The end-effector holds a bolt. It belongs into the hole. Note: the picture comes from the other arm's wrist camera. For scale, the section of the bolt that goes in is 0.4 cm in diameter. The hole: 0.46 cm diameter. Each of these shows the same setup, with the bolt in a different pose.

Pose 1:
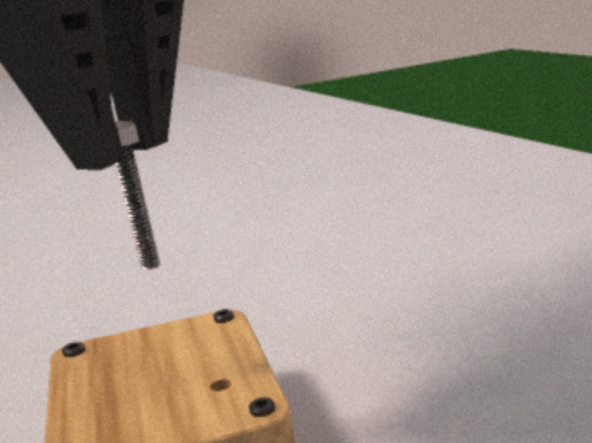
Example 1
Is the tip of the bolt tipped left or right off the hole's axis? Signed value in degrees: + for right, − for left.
0
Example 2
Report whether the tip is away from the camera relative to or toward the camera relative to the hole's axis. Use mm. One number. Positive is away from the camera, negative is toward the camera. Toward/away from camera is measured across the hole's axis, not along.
6
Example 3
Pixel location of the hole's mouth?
(220, 385)
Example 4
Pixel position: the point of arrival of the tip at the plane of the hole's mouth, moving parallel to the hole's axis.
(178, 380)
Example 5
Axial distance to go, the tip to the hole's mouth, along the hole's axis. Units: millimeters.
27 mm

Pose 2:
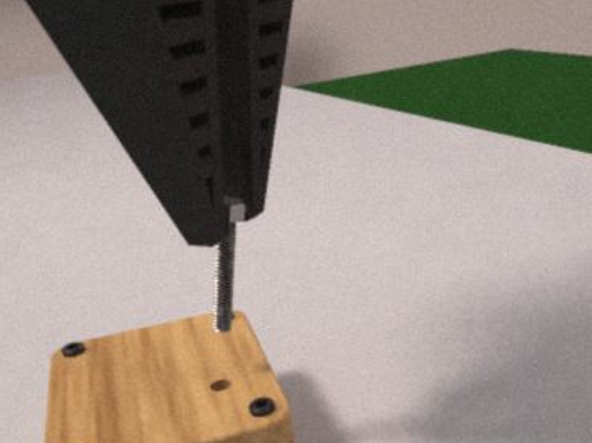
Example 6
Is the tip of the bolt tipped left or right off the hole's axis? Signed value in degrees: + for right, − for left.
-12
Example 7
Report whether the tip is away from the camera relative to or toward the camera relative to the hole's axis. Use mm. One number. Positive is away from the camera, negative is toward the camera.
4
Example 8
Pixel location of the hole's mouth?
(220, 385)
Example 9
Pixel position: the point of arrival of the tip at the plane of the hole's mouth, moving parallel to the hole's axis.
(231, 373)
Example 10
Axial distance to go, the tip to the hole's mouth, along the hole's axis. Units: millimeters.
11 mm

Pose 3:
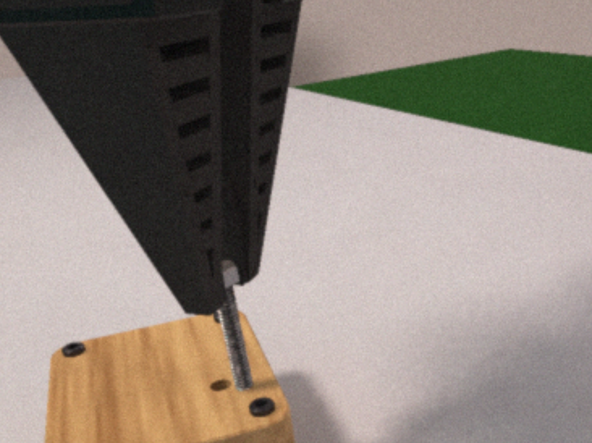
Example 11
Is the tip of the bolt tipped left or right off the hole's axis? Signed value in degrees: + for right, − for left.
1
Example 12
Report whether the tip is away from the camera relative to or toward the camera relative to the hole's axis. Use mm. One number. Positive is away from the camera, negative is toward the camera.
-3
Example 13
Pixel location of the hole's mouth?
(220, 385)
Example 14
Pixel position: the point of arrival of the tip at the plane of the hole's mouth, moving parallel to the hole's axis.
(244, 387)
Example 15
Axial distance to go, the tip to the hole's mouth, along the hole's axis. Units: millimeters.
0 mm
